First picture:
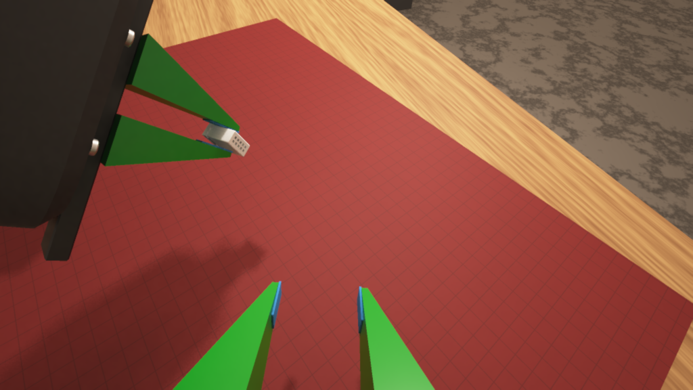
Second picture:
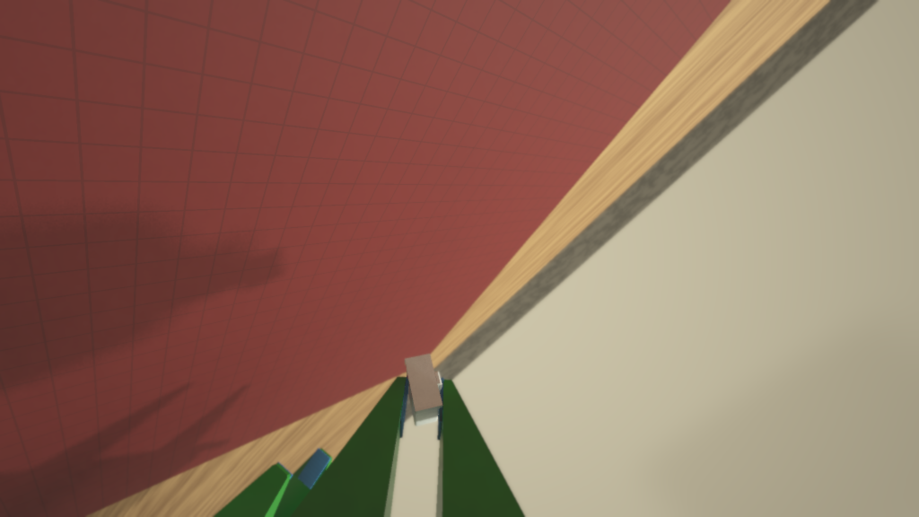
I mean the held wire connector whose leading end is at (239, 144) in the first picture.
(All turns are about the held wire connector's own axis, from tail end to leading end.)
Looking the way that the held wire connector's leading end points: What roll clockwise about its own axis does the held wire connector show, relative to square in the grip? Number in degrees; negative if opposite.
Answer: -16.9
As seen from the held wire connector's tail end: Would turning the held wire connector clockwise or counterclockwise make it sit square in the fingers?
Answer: Clockwise
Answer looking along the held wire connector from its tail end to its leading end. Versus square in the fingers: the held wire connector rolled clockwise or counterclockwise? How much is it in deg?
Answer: Counterclockwise, 16.9°
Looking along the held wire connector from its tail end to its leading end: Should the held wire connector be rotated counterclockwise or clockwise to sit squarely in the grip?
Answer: Clockwise
